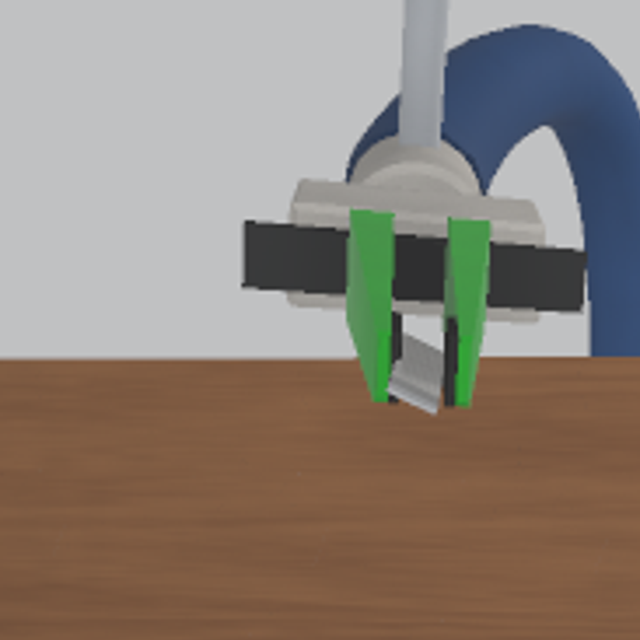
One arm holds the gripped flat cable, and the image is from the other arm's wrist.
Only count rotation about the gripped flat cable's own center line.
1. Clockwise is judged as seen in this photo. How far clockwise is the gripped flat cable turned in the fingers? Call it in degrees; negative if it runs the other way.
23

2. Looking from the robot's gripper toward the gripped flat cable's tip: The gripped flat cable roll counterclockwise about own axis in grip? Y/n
Yes
